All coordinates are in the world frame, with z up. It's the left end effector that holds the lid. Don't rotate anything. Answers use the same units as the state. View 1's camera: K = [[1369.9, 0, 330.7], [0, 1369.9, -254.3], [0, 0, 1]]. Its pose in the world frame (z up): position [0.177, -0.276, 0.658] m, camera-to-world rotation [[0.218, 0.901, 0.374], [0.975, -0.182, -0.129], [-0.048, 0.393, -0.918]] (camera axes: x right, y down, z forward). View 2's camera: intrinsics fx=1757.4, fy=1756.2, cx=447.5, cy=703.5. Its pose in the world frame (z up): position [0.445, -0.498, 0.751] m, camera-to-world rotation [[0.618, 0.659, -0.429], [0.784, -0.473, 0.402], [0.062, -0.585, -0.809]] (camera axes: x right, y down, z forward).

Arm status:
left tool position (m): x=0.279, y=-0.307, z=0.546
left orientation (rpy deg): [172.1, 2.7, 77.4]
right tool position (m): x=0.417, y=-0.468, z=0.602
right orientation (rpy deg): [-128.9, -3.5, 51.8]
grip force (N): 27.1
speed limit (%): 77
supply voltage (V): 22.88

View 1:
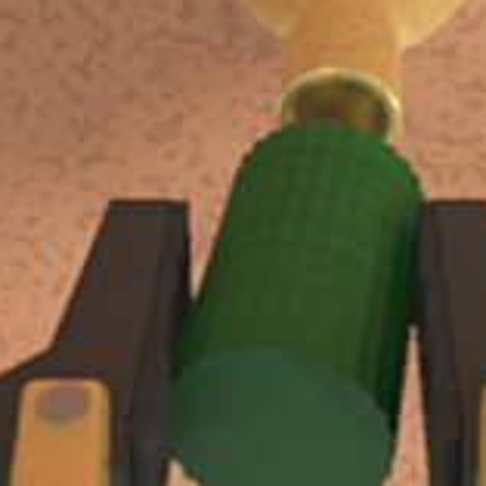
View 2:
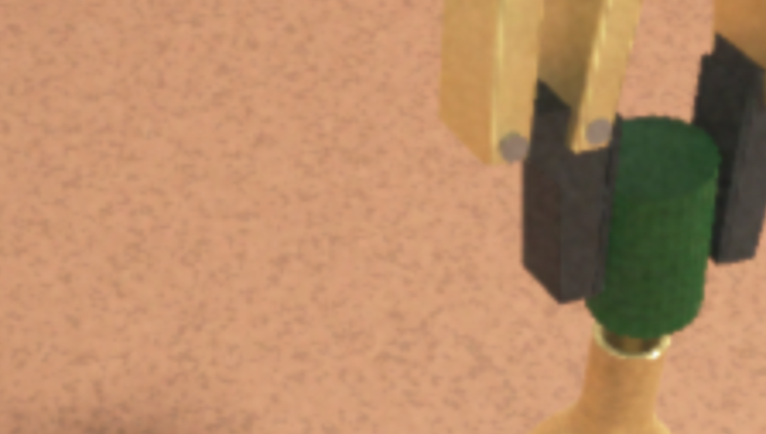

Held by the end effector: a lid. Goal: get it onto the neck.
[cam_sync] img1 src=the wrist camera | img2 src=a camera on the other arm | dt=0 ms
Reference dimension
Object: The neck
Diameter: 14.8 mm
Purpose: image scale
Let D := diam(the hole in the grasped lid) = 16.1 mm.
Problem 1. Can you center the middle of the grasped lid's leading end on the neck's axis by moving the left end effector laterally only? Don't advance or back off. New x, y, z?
x=0.277, y=-0.306, z=0.546

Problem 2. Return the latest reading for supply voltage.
22.88 V

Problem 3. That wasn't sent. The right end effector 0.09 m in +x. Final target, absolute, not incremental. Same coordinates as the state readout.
x=0.507, y=-0.468, z=0.602
